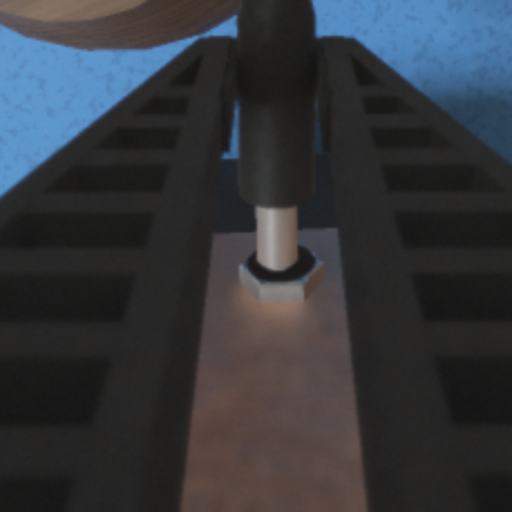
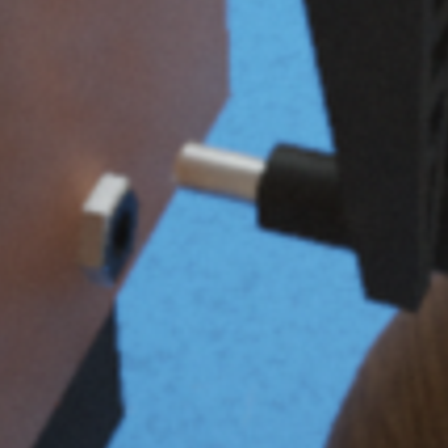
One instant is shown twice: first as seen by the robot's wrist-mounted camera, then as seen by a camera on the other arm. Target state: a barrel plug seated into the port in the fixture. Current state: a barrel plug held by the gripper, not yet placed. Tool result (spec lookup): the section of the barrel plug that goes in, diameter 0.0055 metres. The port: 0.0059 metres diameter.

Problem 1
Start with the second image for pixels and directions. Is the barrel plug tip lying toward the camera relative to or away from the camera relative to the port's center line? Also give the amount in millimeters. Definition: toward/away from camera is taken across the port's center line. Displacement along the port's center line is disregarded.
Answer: toward, 7.6 mm
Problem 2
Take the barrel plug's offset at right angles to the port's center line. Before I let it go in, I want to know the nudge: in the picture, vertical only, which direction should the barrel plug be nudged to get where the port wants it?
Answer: Down
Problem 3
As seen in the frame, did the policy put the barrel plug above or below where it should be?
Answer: Above
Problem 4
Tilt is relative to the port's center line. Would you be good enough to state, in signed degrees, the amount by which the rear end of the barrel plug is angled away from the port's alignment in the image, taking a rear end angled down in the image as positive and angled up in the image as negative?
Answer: +2°
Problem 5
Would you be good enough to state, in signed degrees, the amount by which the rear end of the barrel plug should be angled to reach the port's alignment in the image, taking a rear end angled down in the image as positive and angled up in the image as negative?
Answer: -2°
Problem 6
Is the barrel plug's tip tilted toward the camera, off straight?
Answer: No.
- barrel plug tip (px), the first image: (276, 262)
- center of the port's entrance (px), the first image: (281, 262)
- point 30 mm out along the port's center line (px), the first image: (270, 78)
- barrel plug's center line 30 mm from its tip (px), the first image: (276, 55)
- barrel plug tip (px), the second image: (179, 165)
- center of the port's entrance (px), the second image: (121, 234)
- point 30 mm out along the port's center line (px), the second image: (369, 284)
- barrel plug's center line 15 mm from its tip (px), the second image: (304, 193)
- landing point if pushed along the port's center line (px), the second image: (116, 152)
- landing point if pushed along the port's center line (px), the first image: (279, 310)
